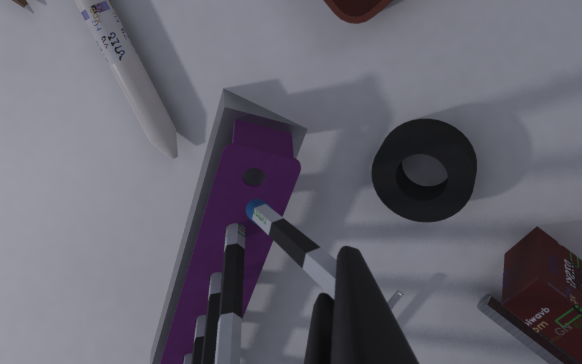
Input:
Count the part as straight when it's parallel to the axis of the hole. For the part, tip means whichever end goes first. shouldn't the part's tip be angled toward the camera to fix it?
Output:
yes
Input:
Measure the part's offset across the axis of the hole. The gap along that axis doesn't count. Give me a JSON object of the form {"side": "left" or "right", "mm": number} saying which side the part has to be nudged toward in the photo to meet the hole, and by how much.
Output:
{"side": "left", "mm": 1}
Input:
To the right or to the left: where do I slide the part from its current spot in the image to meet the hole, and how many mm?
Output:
To the left, 1 mm
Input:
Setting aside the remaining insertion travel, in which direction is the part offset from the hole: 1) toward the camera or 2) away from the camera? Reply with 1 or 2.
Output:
2
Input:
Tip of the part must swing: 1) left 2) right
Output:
2
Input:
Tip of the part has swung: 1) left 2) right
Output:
1
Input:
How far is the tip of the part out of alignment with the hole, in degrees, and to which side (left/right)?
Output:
13.3 degrees, left
